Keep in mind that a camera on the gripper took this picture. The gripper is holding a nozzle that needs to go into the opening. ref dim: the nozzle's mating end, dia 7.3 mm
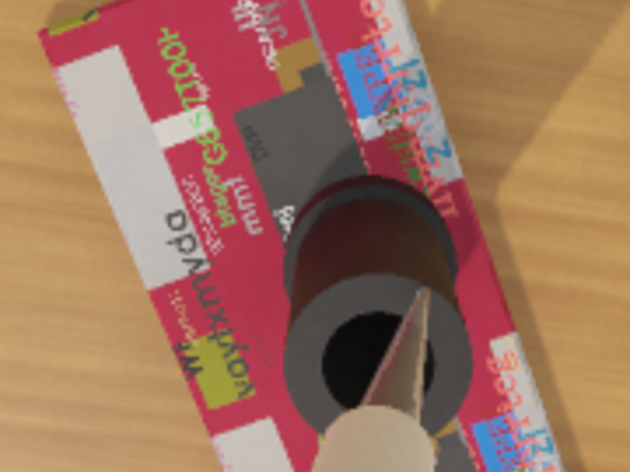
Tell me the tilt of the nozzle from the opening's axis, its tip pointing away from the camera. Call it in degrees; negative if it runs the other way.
-2.4

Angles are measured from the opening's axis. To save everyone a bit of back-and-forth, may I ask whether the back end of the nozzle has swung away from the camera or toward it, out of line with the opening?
Away
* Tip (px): (424, 292)
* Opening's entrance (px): (378, 365)
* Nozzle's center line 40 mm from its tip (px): (386, 426)
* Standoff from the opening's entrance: 0.3 mm
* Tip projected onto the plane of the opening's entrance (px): (423, 291)

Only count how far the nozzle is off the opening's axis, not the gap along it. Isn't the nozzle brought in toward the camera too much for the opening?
Yes

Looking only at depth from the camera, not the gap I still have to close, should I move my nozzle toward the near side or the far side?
Toward the far side.
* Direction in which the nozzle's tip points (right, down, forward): [0.15, -0.36, 0.92]

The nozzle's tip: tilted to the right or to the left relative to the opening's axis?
Right
